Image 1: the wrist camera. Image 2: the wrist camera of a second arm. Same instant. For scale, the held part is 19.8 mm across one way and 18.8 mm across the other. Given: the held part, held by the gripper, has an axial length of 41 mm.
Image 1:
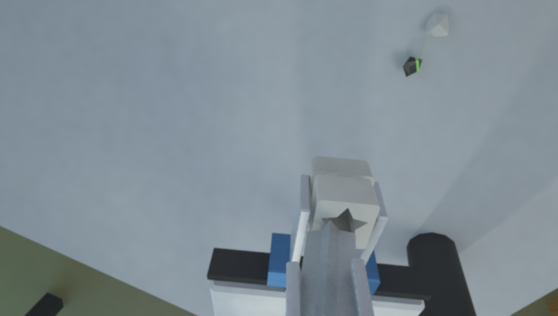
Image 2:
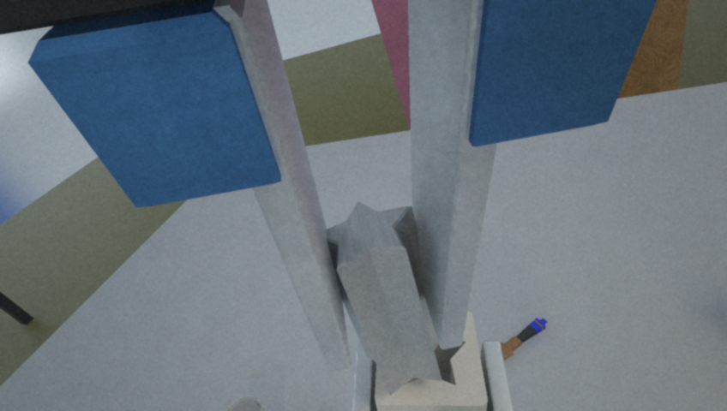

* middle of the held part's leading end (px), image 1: (331, 237)
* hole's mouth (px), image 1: (342, 226)
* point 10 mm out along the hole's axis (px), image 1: (346, 244)
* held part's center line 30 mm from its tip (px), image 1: (327, 302)
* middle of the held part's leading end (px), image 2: (408, 357)
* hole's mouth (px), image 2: (427, 353)
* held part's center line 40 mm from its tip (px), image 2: (365, 232)
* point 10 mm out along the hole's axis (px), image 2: (425, 328)
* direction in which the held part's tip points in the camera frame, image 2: [0.26, 0.80, 0.55]
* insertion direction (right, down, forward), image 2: [0.13, 0.81, 0.58]
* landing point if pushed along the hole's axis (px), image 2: (408, 365)
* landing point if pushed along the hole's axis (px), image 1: (330, 230)
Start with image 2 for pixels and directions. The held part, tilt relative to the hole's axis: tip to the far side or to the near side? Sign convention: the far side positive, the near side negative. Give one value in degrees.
-1
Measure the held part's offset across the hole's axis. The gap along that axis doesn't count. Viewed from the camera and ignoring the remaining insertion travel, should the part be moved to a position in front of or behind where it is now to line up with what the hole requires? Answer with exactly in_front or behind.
behind
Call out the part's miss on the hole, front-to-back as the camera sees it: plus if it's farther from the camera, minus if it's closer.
-3 mm
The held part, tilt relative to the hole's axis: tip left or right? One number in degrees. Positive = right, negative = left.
+8
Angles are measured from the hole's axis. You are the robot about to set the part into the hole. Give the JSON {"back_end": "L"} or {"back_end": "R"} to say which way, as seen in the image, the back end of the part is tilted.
{"back_end": "L"}
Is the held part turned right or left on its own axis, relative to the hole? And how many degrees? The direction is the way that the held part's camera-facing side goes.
right, 12°
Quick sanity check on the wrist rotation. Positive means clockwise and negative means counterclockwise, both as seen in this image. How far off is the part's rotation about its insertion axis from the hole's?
-12°
